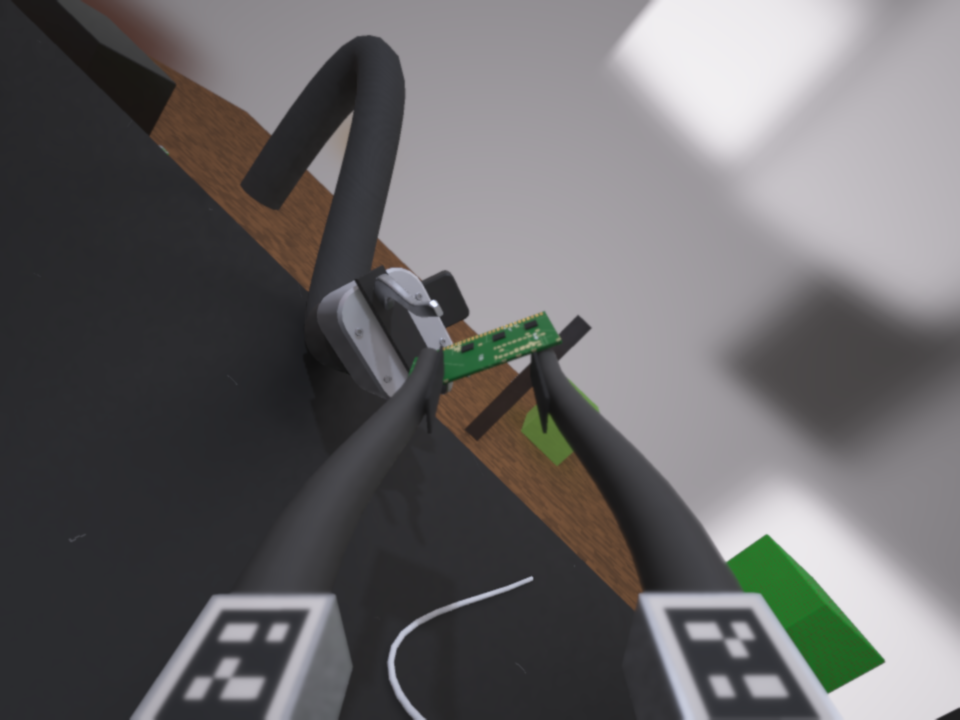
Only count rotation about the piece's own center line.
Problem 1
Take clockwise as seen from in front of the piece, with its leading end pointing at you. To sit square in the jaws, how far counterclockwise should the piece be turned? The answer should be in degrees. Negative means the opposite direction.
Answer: 21
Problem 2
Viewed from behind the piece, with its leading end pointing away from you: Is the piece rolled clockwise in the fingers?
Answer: no
